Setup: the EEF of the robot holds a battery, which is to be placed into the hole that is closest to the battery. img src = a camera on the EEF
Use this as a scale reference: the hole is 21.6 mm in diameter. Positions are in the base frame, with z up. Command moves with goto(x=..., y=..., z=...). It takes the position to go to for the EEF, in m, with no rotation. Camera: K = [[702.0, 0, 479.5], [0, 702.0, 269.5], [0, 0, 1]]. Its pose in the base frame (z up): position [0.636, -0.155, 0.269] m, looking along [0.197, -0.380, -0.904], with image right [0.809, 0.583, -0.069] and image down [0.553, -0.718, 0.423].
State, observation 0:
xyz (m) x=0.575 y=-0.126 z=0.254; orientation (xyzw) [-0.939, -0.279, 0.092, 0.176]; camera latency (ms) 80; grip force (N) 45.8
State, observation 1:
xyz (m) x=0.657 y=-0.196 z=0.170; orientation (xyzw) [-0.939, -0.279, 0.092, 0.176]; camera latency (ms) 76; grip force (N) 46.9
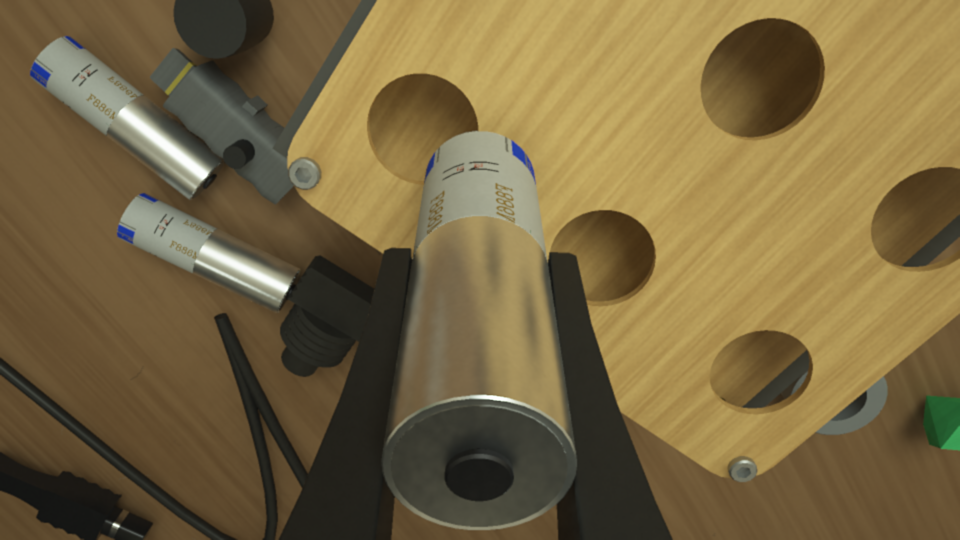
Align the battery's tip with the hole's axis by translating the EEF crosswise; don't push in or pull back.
goto(x=0.643, y=-0.196, z=0.170)

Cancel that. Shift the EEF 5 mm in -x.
goto(x=0.652, y=-0.196, z=0.170)

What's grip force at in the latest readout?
46.9 N
